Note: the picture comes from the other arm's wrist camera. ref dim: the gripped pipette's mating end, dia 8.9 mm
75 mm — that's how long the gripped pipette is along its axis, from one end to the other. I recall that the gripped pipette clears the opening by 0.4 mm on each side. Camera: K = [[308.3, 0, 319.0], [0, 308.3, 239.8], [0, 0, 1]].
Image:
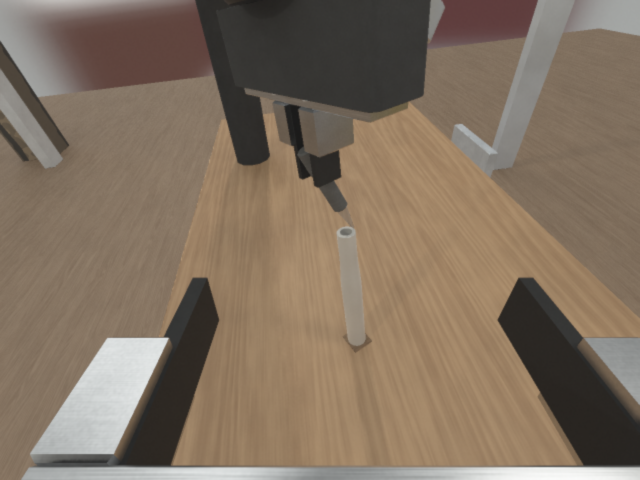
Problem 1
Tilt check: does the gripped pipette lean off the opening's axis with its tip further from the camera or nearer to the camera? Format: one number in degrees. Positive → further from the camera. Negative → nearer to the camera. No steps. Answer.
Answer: +6.0
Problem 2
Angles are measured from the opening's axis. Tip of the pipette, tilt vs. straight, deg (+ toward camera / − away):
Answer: -6.0°
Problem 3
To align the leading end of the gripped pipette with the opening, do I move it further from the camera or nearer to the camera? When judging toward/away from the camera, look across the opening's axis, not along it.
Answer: Nearer
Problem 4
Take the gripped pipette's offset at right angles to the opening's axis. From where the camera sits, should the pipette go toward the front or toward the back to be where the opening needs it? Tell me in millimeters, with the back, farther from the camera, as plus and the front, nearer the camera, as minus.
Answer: -3 mm
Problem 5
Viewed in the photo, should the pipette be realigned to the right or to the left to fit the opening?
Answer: Left
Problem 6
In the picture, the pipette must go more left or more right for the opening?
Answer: More left
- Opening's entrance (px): [346, 231]
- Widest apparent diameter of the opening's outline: 12 px
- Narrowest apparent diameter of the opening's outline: 7 px
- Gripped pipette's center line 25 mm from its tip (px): [339, 205]
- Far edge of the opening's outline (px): [345, 228]
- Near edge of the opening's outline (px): [346, 235]
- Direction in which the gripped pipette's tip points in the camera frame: [0.48, 0.64, 0.60]
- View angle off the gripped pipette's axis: 51.5°
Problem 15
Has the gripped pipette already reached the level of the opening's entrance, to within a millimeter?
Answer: Yes
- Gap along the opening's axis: 1 mm
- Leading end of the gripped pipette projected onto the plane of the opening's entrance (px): [353, 228]
